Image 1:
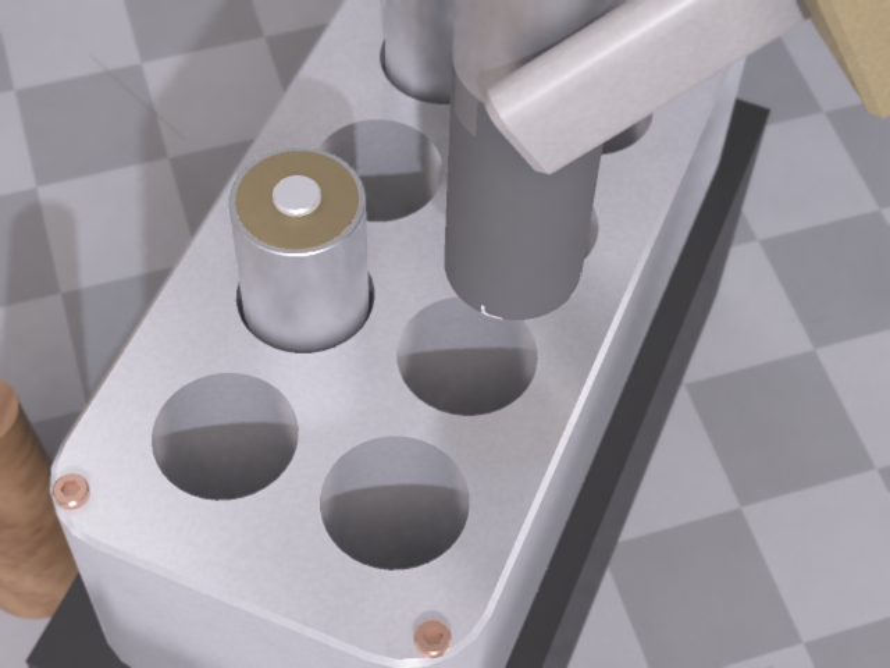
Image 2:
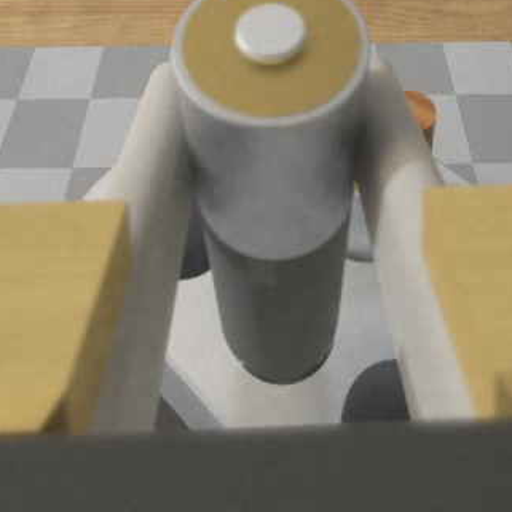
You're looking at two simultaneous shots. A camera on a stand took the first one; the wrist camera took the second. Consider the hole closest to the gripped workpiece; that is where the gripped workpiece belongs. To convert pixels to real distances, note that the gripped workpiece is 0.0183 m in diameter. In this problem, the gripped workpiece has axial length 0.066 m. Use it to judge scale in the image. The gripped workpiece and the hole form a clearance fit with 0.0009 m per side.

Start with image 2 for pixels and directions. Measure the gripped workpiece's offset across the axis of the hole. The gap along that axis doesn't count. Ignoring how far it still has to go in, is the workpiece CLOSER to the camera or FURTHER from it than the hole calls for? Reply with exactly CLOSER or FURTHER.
CLOSER
